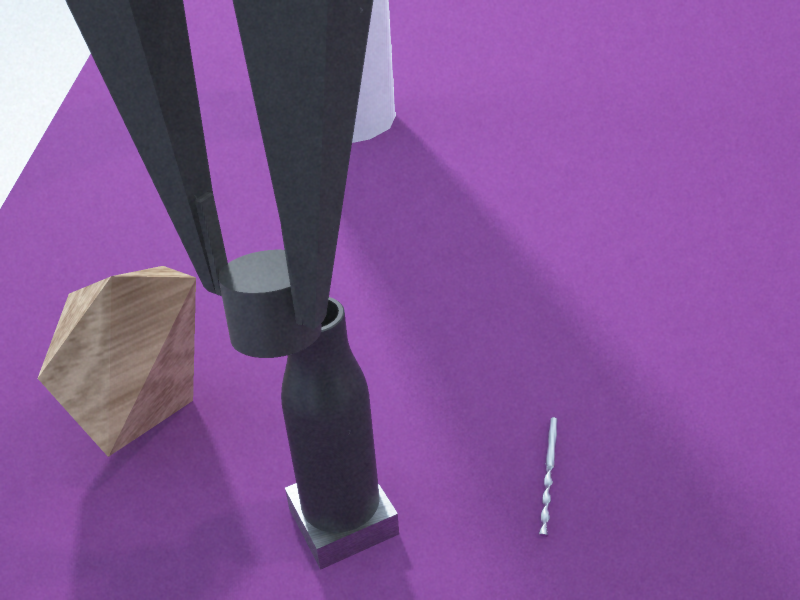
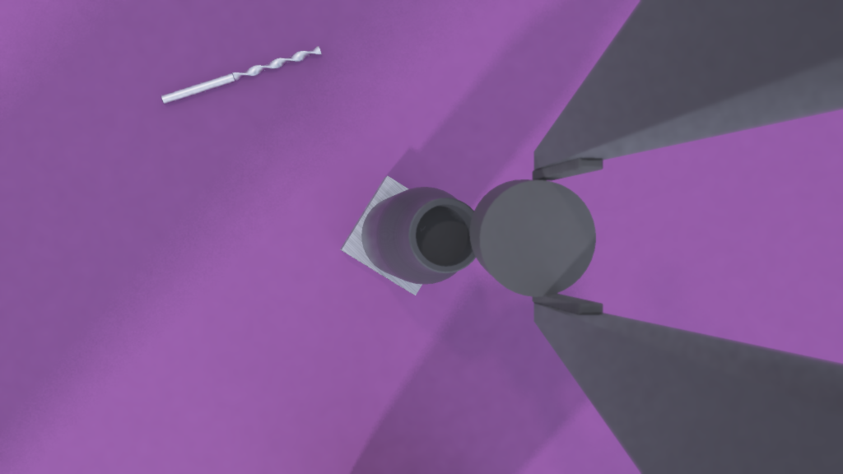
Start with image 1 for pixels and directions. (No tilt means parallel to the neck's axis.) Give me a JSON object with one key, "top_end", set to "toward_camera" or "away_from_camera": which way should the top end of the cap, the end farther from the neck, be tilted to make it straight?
{"top_end": "toward_camera"}
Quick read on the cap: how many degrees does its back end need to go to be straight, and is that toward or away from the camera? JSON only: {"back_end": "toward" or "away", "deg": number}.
{"back_end": "toward", "deg": 7.6}
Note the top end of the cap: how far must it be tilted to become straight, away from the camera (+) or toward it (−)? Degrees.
-7.6°
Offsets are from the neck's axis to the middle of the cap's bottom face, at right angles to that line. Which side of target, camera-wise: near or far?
Near.
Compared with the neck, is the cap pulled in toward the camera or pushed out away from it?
Pulled in
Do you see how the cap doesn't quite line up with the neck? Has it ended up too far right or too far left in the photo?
It's ended up too far left.
